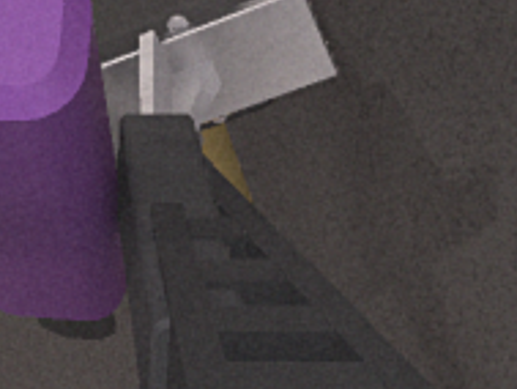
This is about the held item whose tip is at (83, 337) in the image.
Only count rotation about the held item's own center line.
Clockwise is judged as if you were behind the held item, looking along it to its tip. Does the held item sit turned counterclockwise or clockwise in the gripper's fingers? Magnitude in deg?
clockwise, 6 degrees
